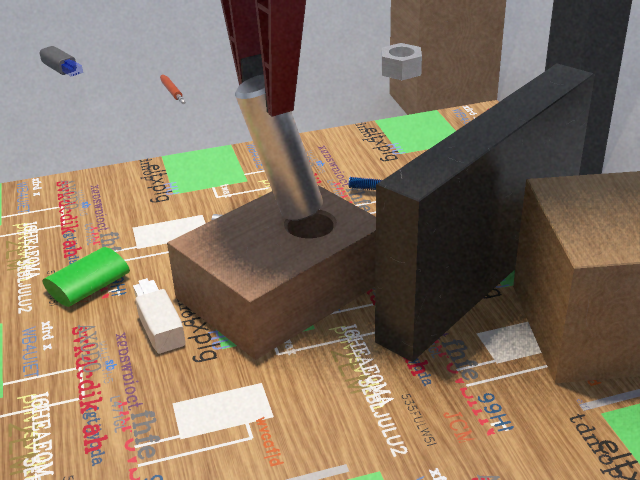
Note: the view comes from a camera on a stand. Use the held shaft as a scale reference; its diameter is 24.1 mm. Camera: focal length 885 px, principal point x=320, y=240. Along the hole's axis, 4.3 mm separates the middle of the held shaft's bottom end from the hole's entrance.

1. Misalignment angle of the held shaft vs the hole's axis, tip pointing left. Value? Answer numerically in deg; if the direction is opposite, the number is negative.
-15
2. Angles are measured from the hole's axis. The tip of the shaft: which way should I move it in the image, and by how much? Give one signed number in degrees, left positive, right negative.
15°
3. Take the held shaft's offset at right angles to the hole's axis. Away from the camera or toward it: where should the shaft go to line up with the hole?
Toward it
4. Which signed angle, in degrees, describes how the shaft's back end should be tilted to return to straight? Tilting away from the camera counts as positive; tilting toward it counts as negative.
-2°
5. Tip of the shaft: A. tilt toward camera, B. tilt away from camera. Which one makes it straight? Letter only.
B
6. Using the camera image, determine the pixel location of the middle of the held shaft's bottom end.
x=303, y=209
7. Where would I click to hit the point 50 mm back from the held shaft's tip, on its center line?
x=273, y=131
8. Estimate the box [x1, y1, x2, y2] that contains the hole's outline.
[287, 210, 333, 236]
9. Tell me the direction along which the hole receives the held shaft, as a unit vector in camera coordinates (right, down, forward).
[0.03, 0.82, 0.57]
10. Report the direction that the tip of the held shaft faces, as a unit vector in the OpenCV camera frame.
[0.30, 0.80, 0.52]
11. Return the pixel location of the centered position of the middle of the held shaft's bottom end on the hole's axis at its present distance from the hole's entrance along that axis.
x=310, y=216
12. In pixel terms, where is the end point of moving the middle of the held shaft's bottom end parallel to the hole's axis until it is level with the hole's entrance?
x=303, y=216
